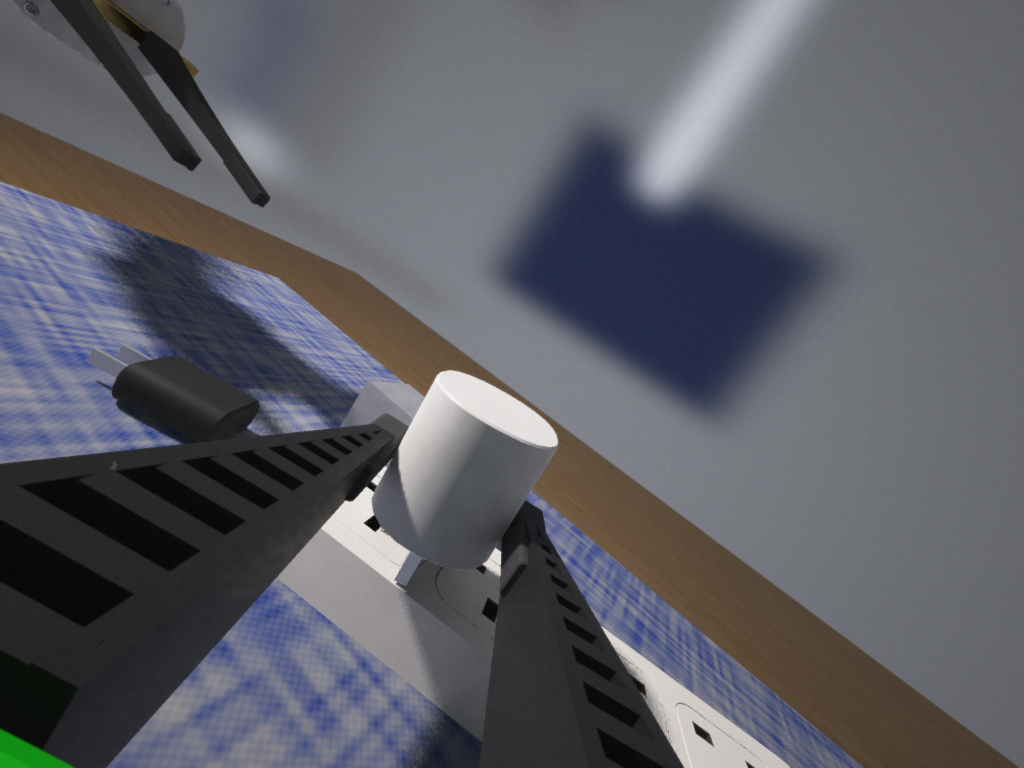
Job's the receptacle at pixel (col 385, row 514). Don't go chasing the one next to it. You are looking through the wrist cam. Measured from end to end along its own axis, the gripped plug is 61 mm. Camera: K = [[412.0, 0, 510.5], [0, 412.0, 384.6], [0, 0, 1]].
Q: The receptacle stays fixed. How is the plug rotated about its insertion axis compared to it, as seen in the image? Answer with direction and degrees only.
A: counterclockwise 10 degrees
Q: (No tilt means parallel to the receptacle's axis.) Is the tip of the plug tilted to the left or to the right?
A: The tip is tilted to the right.
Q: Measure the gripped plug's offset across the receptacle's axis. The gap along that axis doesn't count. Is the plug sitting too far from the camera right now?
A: No
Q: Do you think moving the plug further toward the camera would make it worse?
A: Yes
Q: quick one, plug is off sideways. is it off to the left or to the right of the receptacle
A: to the right
